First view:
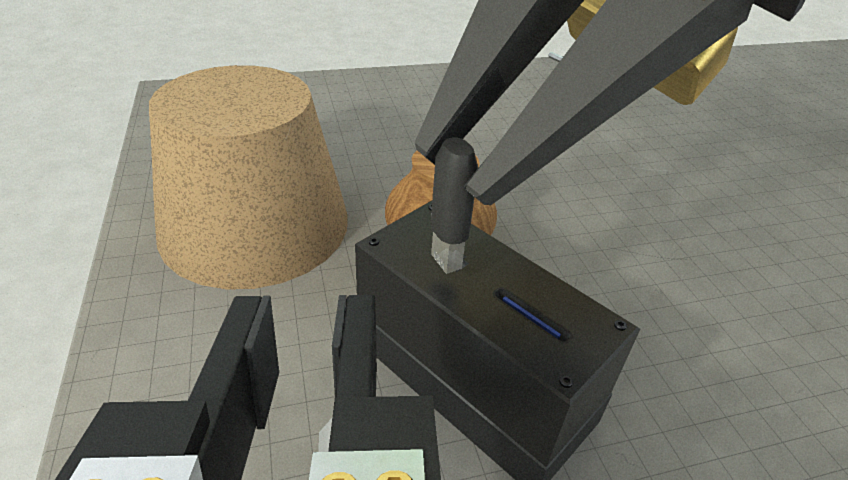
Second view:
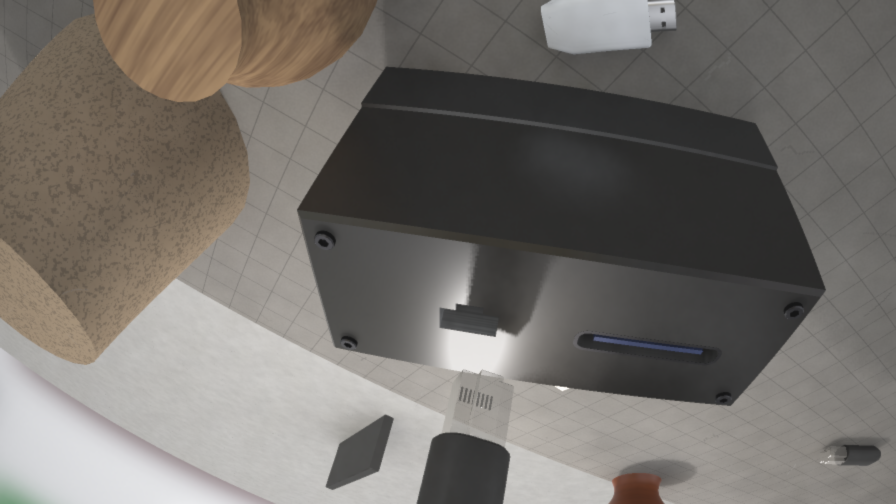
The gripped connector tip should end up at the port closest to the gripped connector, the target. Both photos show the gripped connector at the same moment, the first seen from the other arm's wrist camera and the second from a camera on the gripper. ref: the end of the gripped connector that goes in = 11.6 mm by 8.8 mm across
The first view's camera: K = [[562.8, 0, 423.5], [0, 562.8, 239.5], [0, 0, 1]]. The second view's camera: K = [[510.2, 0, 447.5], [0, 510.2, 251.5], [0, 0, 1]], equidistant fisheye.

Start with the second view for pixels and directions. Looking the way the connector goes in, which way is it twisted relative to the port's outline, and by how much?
Clockwise, 18°
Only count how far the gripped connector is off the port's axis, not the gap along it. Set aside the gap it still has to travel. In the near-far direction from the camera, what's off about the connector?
It's too far from the camera.
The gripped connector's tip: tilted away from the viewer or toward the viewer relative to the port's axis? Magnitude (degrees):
0 deg
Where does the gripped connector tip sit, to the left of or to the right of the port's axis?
right
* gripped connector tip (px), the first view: (446, 262)
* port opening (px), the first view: (451, 259)
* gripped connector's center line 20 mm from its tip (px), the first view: (450, 220)
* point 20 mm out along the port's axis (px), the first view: (456, 220)
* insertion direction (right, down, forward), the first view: [-0.05, 0.76, 0.65]
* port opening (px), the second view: (468, 322)
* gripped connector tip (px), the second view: (483, 383)
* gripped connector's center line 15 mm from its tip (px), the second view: (471, 447)
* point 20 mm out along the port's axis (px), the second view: (450, 407)
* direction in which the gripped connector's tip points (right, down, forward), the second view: [0.19, -0.70, 0.68]
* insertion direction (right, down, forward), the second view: [0.19, -0.70, 0.68]
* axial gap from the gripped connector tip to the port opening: 8.3 mm
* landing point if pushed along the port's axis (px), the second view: (489, 351)
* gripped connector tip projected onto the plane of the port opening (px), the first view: (444, 278)
